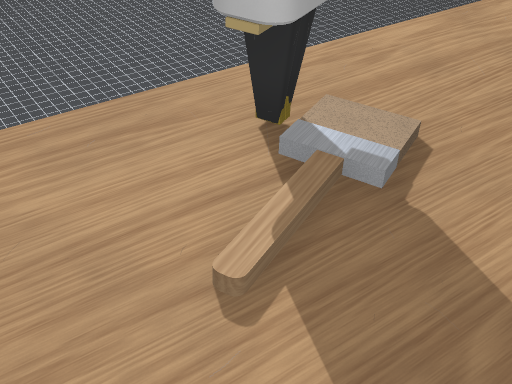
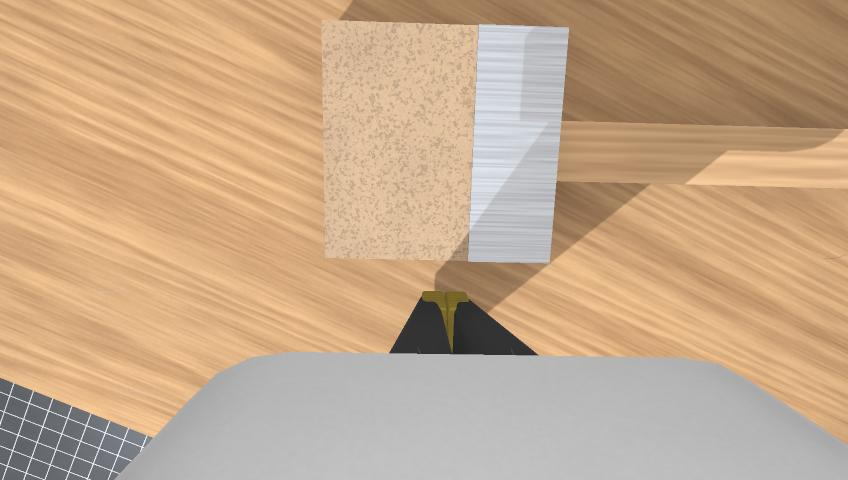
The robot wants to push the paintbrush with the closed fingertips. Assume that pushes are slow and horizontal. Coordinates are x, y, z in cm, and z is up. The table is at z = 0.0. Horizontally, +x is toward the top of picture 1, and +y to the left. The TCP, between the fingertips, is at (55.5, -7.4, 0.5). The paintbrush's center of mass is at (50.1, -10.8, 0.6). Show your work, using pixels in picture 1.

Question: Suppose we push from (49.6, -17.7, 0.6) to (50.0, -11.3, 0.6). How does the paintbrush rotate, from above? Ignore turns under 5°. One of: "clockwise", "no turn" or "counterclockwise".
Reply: Center of mass: (331, 159)
Path: (443, 167) to (338, 161)
Looking along the push, its line passes 0.1 cm left of the center of mass.
That leaves almost no lever to turn it.
Answer: no turn
